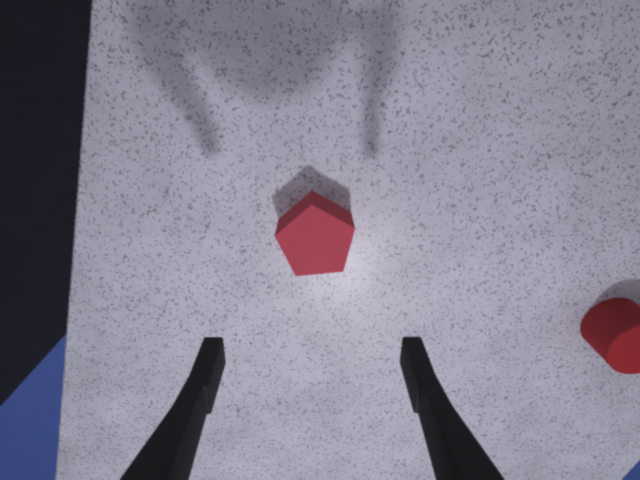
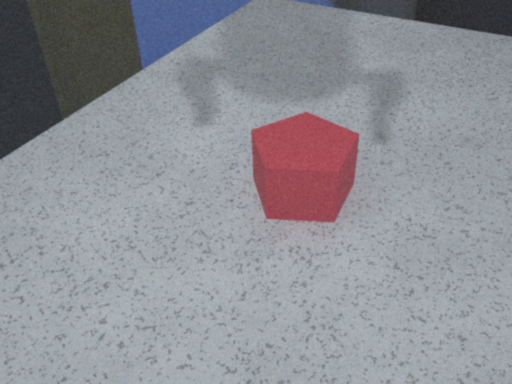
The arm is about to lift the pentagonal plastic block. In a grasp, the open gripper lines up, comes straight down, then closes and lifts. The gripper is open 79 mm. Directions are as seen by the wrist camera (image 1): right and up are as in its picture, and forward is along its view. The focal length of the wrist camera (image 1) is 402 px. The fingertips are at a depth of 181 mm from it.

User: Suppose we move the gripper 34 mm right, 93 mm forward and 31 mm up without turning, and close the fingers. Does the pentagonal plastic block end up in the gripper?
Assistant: No

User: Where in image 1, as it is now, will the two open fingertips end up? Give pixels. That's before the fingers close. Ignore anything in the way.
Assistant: [306, 266] and [422, 266]

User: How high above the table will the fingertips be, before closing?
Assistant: 19 mm

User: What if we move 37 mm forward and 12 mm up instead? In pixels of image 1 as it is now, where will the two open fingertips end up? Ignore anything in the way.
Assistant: [240, 310] and [387, 310]
